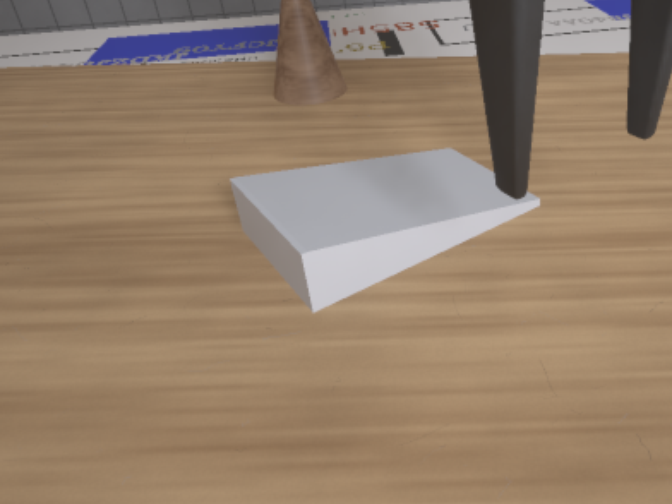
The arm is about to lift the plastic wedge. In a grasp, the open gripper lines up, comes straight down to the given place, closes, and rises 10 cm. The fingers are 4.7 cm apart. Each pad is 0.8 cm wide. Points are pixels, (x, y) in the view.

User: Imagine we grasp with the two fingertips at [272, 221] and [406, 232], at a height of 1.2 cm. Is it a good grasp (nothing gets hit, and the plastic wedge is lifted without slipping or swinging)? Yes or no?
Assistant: No
